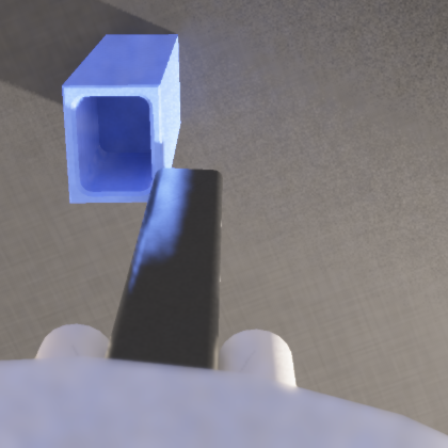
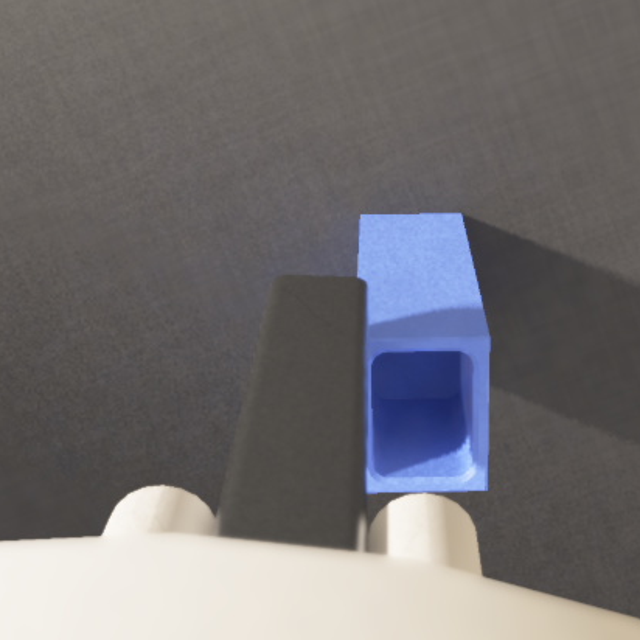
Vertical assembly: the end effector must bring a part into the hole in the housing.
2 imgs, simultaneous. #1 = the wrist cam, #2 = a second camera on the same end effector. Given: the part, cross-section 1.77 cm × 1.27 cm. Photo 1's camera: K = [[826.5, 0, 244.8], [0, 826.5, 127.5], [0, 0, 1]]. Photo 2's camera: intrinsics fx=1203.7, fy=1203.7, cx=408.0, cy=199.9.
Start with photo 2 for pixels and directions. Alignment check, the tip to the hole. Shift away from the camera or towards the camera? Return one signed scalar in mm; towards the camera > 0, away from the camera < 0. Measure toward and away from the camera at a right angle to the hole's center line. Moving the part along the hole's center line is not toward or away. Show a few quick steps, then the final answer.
Photo 2: tip at (318, 337), hole at (422, 417)
Photo 1: tip at (188, 212), hole at (113, 145)
Let g be the gap along the axis, d the offset away from photo 2's camera, and s the offset to the right in photo 2
s ≈ -13.9 mm
In photo 2 it looks -11.3 mm out along the axis: 0.45 g + 0.89 d + 0.08 s = -11.3
In photo 1 it looks 5.8 mm out along the axis: 0.32 g - 0.86 d + 0.39 s = 5.8
Solving: g = 1.8 mm, d = -12.4 mm
So: -12.4

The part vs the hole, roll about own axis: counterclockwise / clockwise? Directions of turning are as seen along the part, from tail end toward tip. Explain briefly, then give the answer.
Across its tip, its midline runs from (275, 336) to (361, 338)
Matched to the hole, that would run from (275, 338) to (361, 336)
So it's rolled about 3° clockwise
So: clockwise

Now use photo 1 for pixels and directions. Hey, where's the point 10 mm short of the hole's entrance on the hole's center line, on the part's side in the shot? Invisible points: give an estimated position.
(106, 162)

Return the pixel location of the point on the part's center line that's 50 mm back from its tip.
(168, 352)

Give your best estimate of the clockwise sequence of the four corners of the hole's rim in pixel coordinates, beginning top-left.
(73, 97), (148, 96), (152, 192), (79, 193)

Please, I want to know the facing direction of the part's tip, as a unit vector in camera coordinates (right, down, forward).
[-0.02, -0.27, 0.96]

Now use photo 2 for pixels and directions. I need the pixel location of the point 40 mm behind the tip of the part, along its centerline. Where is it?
(300, 496)

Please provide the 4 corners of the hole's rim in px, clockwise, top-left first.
(370, 354), (474, 352), (472, 478), (372, 480)

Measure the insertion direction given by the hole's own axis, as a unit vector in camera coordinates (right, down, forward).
[-0.03, -0.28, 0.96]

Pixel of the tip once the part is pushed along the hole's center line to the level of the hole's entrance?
(319, 331)

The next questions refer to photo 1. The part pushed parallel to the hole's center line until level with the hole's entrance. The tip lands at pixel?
(188, 208)
